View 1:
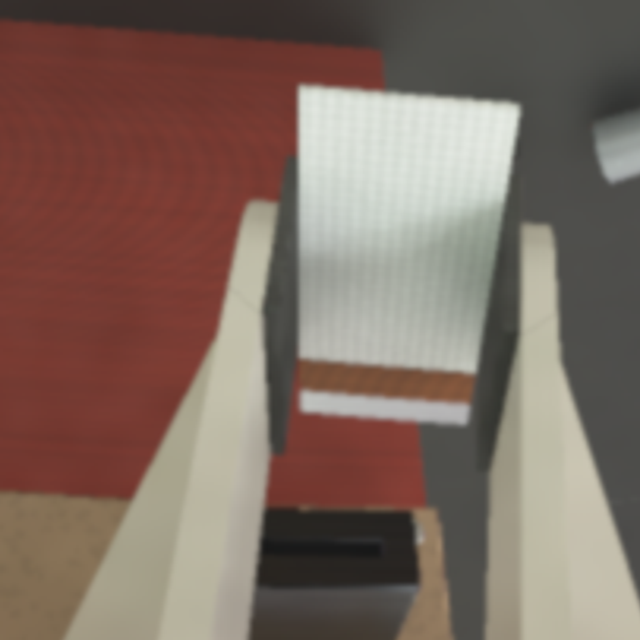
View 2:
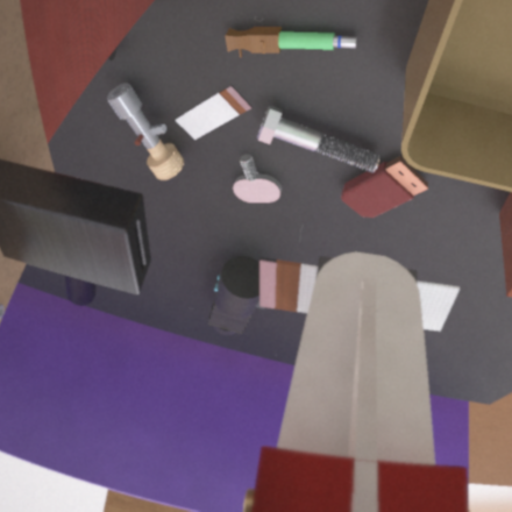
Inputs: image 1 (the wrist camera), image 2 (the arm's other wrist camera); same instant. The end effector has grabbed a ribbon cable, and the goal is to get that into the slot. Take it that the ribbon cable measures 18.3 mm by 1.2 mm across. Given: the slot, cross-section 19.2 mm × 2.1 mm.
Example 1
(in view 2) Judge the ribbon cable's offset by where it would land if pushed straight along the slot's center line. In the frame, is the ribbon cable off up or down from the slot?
down
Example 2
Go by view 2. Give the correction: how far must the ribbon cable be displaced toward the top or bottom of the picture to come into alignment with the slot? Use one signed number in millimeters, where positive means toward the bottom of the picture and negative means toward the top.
-1.6 mm
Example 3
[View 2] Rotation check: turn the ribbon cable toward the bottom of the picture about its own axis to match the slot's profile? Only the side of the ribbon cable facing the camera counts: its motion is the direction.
yes
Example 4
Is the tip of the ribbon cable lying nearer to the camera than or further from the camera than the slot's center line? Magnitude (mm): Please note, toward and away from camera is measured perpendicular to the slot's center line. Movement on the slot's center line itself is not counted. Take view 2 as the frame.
further, 4.7 mm
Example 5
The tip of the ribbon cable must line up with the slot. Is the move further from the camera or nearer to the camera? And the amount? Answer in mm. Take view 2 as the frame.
nearer, 4.7 mm
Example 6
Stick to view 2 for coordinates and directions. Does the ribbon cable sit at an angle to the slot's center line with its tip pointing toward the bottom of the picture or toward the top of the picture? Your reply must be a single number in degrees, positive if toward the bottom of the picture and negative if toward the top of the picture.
+4
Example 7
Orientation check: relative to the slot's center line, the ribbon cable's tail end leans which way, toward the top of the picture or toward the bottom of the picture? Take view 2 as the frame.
up
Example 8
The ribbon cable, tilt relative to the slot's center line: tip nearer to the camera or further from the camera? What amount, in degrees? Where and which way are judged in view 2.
further, 6°
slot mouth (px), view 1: (307, 546)
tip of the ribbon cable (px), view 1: (383, 413)
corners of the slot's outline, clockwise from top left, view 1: (232, 537), (381, 540), (382, 555), (232, 551)
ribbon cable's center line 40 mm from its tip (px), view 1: (403, 169)
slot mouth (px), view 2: (140, 247)
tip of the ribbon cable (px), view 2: (260, 282)
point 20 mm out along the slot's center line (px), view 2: (217, 266)
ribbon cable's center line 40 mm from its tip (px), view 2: (416, 305)
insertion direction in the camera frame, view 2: [-0.95, -0.22, -0.20]
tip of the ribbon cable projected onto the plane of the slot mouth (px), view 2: (143, 254)
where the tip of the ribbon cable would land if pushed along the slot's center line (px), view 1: (344, 540)
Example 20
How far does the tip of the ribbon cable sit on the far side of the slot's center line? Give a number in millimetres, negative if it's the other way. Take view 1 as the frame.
+2.4
